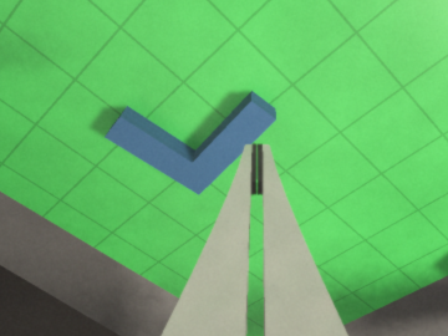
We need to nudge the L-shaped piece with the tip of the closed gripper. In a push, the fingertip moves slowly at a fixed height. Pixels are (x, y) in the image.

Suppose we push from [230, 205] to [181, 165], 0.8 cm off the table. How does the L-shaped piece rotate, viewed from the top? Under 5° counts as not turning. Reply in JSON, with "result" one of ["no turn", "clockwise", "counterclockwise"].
{"result": "clockwise"}
